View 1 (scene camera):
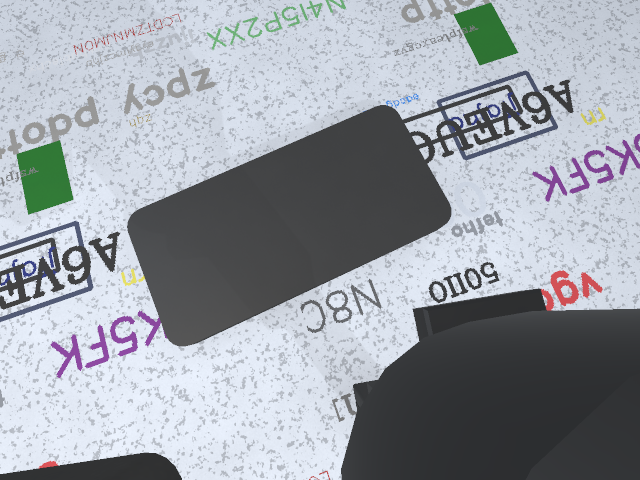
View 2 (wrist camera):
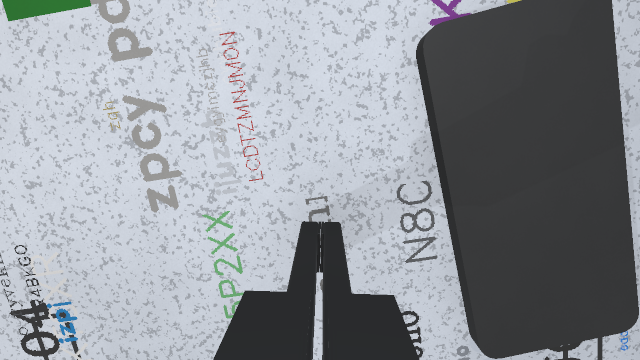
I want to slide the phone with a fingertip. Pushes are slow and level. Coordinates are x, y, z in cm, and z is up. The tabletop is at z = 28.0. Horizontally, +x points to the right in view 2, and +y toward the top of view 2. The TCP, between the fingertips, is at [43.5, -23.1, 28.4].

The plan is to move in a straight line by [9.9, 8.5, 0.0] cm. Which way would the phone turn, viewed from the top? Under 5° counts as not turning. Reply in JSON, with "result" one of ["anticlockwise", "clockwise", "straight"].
{"result": "clockwise"}

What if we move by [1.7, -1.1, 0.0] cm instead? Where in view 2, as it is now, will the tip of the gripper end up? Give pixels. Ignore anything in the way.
[356, 260]
